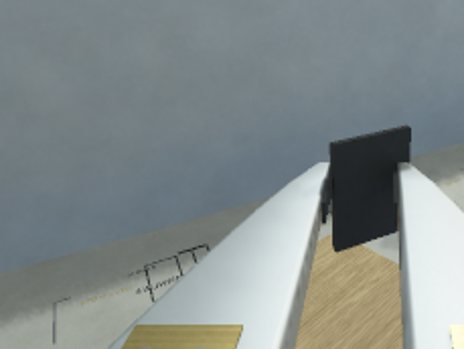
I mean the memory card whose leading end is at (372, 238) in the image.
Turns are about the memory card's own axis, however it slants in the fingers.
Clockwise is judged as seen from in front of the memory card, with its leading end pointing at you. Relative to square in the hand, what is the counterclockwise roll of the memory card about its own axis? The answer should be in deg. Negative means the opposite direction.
-31

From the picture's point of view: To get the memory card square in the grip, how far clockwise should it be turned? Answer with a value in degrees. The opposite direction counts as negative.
31

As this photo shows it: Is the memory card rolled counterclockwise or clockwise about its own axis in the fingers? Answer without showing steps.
Counterclockwise

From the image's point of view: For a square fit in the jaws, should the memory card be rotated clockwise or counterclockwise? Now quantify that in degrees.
Clockwise, 31°

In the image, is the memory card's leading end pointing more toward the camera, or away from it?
Away
